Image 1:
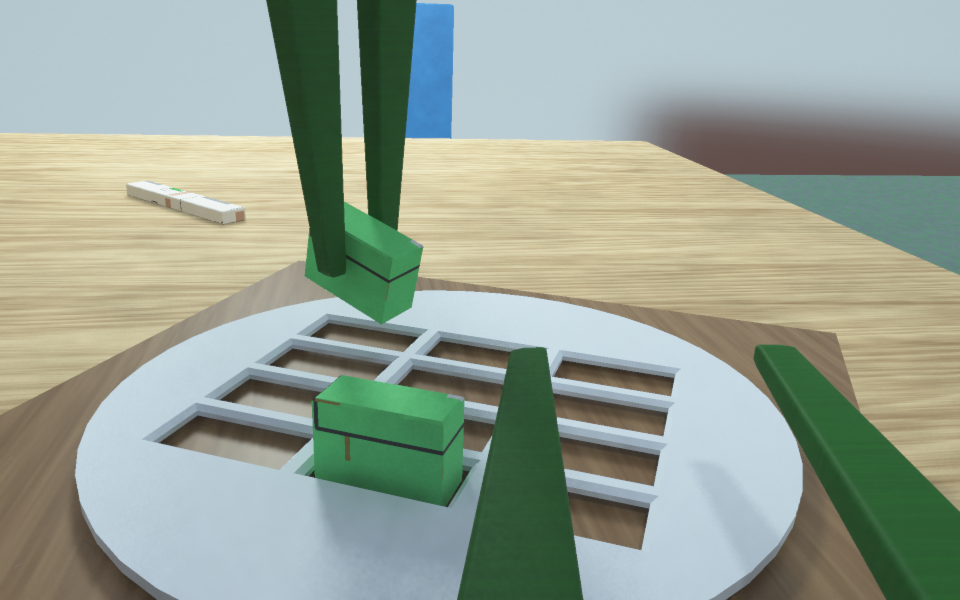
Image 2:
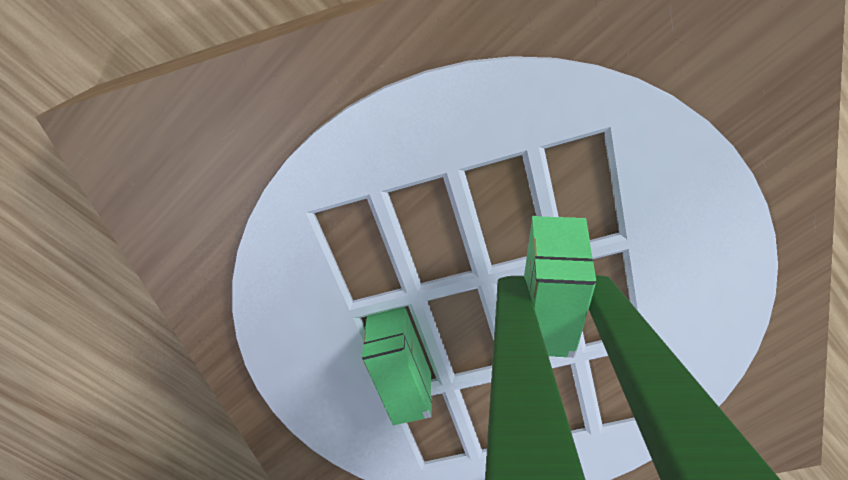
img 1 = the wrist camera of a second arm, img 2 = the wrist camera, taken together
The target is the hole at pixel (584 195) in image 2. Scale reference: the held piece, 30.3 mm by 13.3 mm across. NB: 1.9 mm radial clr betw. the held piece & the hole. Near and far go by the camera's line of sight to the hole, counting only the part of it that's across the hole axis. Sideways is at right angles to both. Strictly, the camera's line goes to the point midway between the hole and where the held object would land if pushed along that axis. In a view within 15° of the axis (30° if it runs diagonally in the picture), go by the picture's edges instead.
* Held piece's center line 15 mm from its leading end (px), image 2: [555, 299]
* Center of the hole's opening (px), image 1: [363, 331]
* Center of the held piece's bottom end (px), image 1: [357, 293]
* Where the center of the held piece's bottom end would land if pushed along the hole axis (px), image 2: [538, 224]
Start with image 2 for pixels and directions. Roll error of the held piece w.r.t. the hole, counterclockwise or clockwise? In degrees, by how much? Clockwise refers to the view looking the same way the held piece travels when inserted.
16° clockwise
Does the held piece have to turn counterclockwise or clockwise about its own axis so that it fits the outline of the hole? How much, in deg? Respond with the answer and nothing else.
16° counterclockwise
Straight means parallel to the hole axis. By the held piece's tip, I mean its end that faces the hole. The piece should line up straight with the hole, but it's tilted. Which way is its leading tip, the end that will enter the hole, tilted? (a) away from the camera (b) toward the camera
b
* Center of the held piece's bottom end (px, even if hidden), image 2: [551, 256]
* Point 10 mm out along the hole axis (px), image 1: [362, 302]
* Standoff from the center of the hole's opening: 1.86 cm
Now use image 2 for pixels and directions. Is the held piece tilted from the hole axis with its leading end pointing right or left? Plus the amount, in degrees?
12° right
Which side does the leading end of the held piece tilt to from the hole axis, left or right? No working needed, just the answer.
Right
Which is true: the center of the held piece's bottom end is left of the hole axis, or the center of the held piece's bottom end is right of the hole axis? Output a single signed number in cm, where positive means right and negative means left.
-1.56
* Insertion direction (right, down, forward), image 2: [-0.01, -0.49, 0.87]
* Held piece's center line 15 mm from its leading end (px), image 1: [363, 249]
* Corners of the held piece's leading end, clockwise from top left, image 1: [307, 278], [336, 264], [408, 308], [381, 324]
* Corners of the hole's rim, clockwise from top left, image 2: [544, 150], [605, 133], [621, 236], [566, 251]
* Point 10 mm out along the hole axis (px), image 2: [593, 210]
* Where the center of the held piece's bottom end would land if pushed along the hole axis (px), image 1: [358, 351]
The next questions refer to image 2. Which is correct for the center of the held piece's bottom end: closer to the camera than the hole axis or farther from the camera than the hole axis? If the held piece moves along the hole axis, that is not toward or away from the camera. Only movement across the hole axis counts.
Farther
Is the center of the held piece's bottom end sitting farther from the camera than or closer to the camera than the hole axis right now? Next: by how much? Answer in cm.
0.25 cm farther
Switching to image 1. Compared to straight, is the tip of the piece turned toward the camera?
No
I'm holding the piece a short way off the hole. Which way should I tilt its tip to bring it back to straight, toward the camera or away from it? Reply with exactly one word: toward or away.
toward
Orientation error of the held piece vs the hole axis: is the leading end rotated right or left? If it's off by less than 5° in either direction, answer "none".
Left
